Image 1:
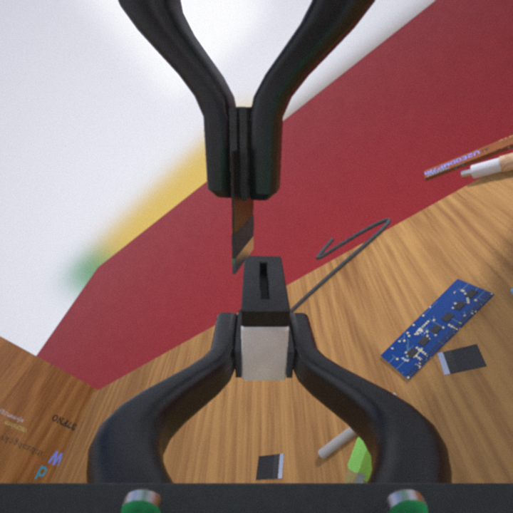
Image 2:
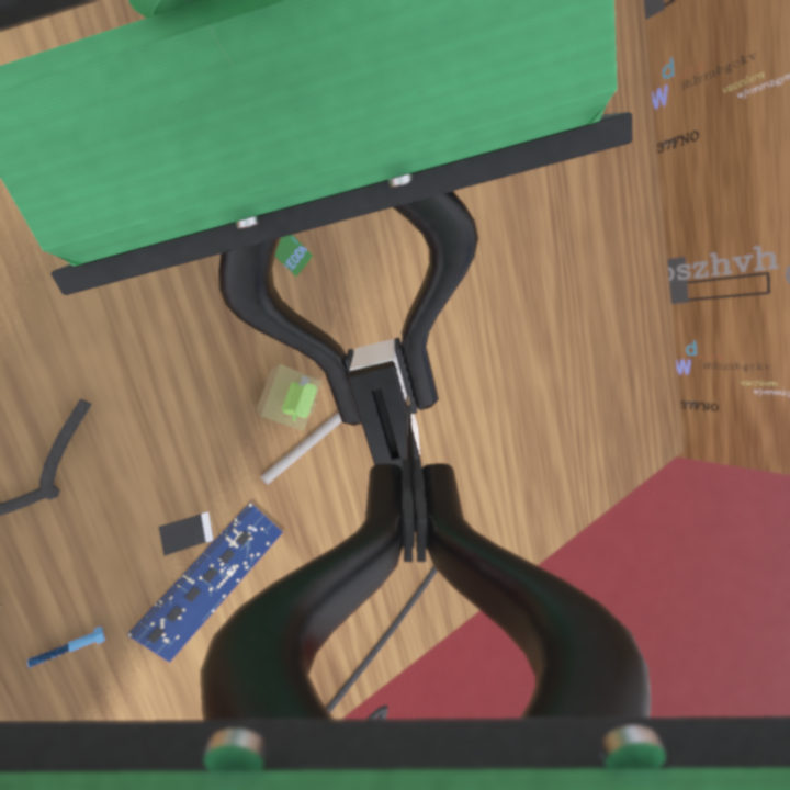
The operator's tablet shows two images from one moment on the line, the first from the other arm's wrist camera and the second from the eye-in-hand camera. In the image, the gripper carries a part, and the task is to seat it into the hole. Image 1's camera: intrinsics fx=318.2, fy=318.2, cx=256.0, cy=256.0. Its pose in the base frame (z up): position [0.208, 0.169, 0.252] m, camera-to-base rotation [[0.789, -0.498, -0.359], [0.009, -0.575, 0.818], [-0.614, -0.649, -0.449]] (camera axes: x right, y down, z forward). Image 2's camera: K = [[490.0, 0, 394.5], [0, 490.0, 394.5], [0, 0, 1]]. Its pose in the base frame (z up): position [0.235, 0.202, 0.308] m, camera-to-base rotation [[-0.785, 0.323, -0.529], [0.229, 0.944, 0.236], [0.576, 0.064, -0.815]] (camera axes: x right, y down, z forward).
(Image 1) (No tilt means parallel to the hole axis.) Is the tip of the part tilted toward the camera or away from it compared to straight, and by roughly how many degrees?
Toward the camera, 4°
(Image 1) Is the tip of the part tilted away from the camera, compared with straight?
No
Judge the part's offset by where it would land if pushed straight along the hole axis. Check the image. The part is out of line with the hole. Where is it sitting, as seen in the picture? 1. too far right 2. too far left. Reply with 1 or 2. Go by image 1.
2
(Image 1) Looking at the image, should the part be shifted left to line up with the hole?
No
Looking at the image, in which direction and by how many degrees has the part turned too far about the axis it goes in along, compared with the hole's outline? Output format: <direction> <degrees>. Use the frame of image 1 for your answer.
clockwise 14
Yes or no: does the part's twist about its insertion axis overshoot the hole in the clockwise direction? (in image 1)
Yes
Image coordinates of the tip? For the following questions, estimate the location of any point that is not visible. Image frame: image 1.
(243, 260)
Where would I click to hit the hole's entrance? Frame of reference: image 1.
(264, 278)
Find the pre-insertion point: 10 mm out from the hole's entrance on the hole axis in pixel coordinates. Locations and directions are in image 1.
(264, 245)
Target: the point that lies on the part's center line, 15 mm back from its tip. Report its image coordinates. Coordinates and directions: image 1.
(243, 204)
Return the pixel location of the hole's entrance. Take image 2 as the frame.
(386, 426)
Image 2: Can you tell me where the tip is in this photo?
(407, 431)
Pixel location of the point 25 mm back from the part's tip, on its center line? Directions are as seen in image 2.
(412, 500)
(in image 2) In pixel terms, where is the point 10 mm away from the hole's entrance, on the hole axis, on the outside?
(385, 445)
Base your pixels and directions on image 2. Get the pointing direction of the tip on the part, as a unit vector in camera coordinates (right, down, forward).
[-0.02, -0.46, 0.89]
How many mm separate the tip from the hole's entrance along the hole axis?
5.8 mm
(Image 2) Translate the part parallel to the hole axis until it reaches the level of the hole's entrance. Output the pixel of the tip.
(407, 420)
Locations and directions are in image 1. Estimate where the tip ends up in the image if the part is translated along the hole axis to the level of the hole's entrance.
(244, 278)
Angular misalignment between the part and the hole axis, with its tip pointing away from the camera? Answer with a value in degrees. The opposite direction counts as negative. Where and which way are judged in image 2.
-4
